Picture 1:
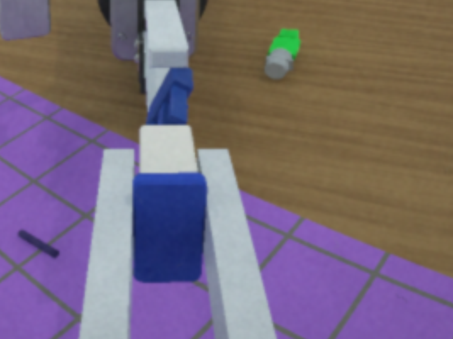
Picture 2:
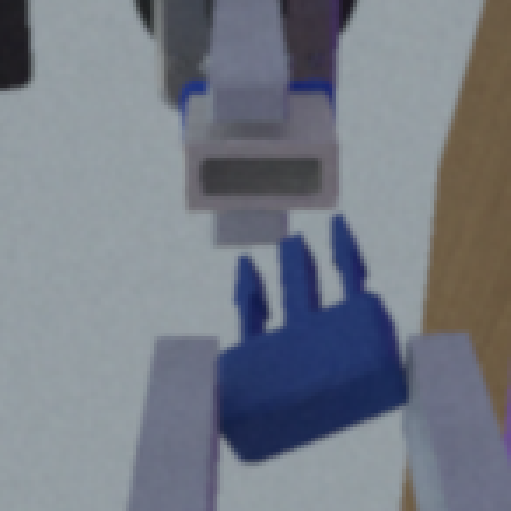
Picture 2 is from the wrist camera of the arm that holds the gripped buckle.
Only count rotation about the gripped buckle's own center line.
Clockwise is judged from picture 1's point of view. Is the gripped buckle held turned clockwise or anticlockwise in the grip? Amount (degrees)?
clockwise, 25°

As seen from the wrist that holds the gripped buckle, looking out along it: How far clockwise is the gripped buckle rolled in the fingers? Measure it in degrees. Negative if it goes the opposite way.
-25

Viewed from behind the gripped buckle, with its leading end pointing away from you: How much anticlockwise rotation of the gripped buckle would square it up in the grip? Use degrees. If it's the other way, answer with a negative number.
-25
